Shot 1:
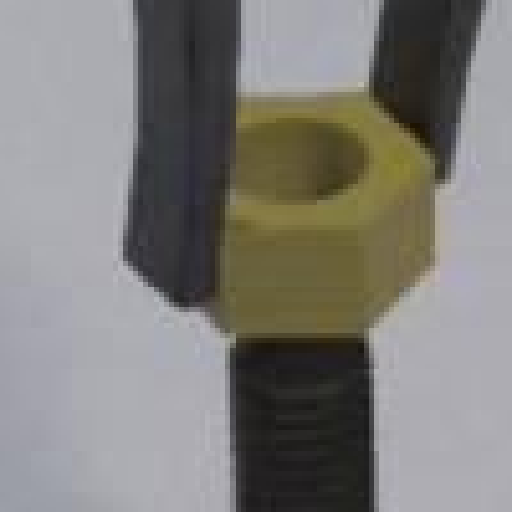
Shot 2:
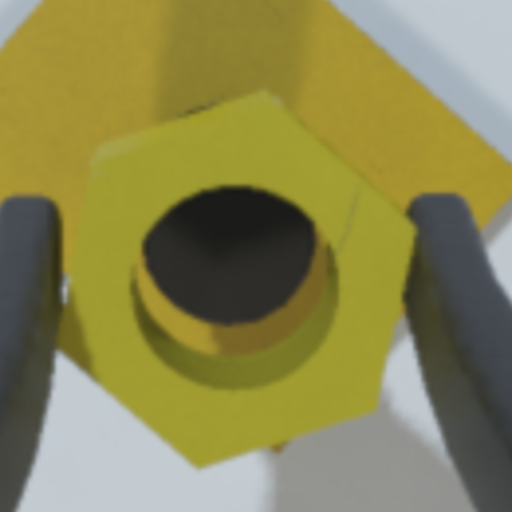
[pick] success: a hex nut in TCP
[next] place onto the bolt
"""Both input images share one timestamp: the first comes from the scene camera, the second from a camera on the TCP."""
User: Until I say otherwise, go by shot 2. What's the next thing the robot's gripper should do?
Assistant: It's lined up and straight, so guide it straight on.
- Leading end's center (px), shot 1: (297, 267)
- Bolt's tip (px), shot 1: (299, 350)
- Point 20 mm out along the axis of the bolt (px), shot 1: (294, 194)
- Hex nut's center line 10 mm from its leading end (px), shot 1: (294, 189)
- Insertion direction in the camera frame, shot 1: [0.01, 0.79, 0.62]
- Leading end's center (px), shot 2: (231, 261)
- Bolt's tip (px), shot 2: (228, 241)
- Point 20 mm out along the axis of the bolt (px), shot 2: (234, 278)
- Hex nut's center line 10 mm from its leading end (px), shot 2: (234, 280)
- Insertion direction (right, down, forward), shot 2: [-0.01, -0.14, 0.99]
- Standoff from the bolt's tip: 10.7 mm
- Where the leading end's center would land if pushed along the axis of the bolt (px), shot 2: (228, 242)
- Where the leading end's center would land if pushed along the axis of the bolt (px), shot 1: (300, 350)
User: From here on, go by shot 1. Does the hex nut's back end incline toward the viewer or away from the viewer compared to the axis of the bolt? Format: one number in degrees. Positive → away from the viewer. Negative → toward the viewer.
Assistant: 0
